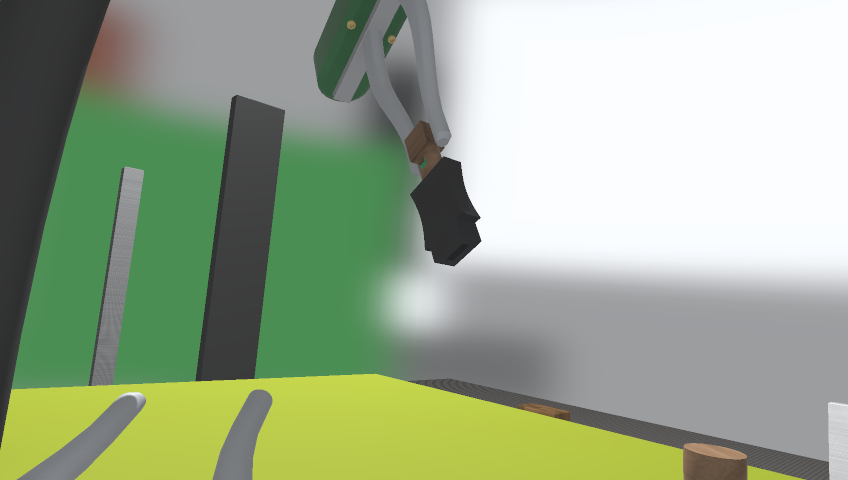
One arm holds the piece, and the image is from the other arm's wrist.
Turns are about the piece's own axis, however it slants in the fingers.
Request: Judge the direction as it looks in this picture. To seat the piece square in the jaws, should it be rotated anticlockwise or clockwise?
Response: anticlockwise
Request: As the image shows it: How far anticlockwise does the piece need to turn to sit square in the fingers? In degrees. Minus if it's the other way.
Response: 5.5
